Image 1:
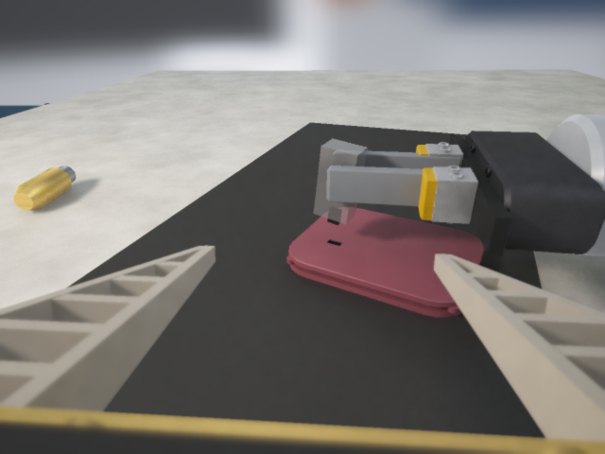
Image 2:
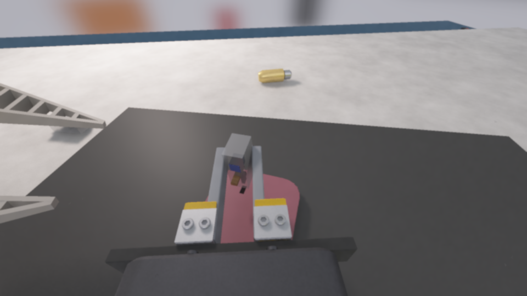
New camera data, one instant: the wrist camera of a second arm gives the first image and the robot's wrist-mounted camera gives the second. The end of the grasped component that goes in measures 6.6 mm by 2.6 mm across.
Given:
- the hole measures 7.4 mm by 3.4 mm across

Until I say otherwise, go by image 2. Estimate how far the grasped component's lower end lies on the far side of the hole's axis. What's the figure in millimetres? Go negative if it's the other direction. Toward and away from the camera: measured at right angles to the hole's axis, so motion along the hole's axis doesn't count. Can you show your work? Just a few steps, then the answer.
Image 2: bottom at (244, 180), hole at (243, 189)
Image 1: bottom at (333, 222), hole at (334, 242)
Let g be the gap along the axis, d the offset away from image 2's camera, and s the offset to the right in image 2
s ≈ 2.2 mm
In image 2 it looks 7.2 mm out along the axis: 0.58 g + 0.82 d - 0.01 s = 7.2
In image 1 it looks 10.9 mm out along the axis: 0.86 g - 0.01 d + 0.51 s = 10.9
Solving: g = 11.4 mm, d = 0.8 mm
Answer: 0.8
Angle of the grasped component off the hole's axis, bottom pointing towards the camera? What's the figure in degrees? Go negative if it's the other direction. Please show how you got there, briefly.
If it were straight, the grasped component would be seen about 38° from end-on
It's seen about 32° from end-on
Its back end leans 38 - 32 = 6° nearer to the camera, so its bottom points further from the camera
Answer: -6
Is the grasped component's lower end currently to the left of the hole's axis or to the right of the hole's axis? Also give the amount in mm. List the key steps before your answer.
Bottom at (244, 180), hole at (243, 189)
Gap along the axis ≈ 11.3 mm
Pushed straight in, it lands at (245, 188)
Its miss has a component of 2.6 px to the right
Scale that way ≈ 1.18 px/mm
Offset = 2.6 / 1.18 = 2.2 mm
Answer: 2.2 mm right
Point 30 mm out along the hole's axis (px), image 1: (335, 192)
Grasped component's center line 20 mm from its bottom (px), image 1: (338, 190)
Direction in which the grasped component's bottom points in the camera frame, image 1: [-0.08, 0.84, 0.53]
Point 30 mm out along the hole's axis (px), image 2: (240, 166)
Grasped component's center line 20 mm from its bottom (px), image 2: (241, 166)
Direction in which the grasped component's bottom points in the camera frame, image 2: [0.05, 0.64, 0.77]
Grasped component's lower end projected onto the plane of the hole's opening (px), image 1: (333, 240)
